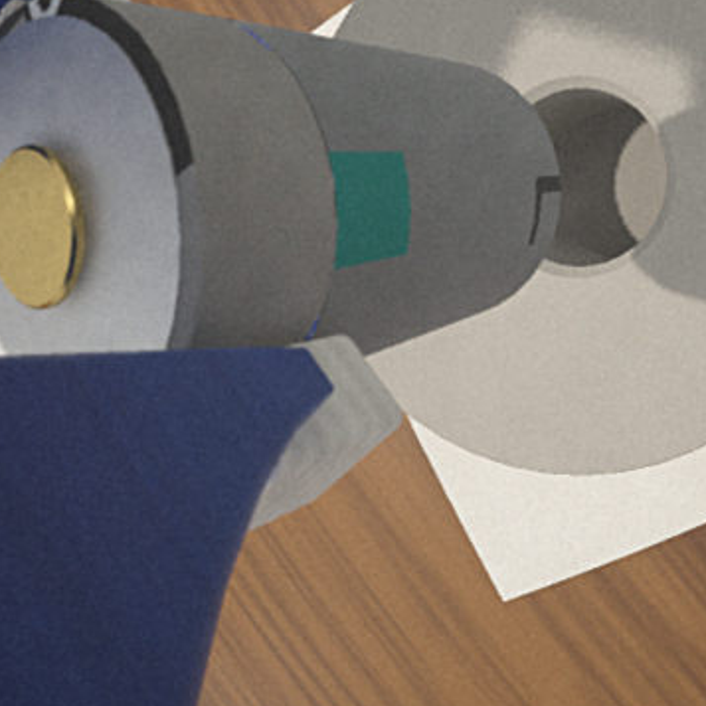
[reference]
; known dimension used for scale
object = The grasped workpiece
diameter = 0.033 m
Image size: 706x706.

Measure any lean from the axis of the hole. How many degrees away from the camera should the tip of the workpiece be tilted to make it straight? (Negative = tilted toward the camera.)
2°
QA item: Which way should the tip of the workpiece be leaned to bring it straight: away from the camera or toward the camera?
The tip should be leaned 2° away from the camera.
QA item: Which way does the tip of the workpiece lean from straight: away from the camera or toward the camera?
The tip leans 2° toward the camera.
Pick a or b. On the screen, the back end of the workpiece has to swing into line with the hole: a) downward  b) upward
b
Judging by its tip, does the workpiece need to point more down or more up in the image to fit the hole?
down
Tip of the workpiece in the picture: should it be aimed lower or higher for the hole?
lower
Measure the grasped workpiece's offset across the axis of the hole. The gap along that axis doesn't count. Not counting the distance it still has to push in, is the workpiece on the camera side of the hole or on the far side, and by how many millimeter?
On the far side, 1.6 mm.
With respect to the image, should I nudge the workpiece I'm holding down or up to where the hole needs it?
up
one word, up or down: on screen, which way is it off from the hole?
down
